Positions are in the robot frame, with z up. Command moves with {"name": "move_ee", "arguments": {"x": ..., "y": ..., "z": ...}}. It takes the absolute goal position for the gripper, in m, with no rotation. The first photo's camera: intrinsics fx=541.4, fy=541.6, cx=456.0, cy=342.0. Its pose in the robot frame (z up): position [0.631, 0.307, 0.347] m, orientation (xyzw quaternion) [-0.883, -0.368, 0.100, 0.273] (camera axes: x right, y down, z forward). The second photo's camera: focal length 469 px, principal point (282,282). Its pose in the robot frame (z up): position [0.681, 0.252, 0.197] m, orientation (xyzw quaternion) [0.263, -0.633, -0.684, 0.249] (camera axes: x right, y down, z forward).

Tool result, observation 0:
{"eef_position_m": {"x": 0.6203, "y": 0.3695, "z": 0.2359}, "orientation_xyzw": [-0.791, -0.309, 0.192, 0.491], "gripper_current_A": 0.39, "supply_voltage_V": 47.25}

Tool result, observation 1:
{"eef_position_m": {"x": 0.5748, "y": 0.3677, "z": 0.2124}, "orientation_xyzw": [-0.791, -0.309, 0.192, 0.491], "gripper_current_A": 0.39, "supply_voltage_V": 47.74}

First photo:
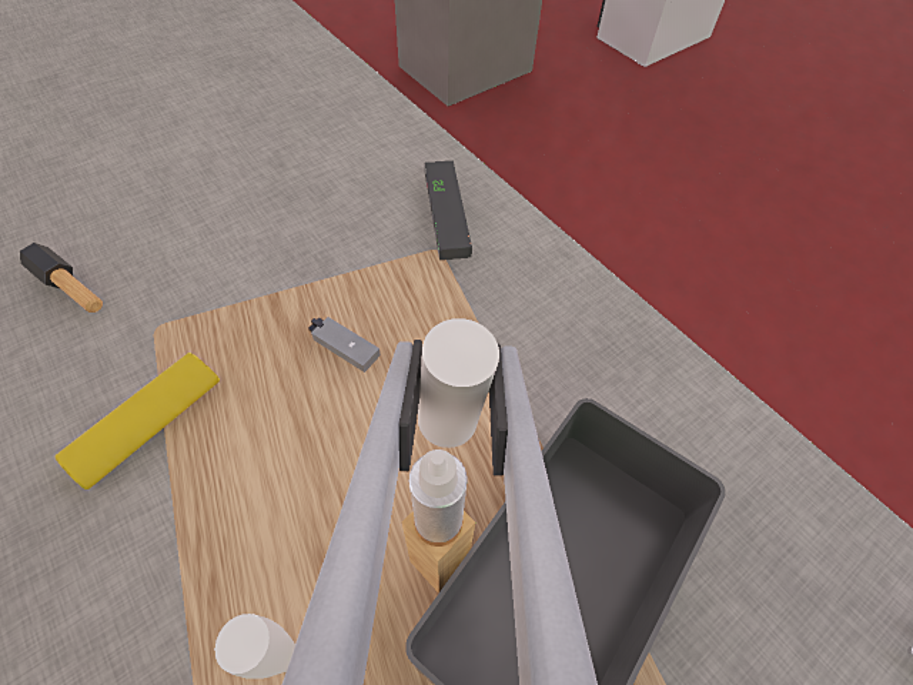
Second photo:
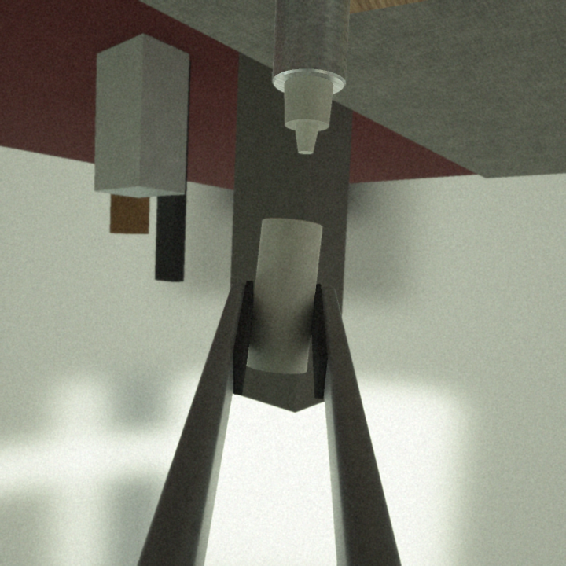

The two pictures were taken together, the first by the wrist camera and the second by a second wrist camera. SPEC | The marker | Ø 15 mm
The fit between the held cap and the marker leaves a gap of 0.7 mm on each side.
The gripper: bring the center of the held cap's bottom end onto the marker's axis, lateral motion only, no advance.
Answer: {"name": "move_ee", "arguments": {"x": 0.5761, "y": 0.3619, "z": 0.2124}}
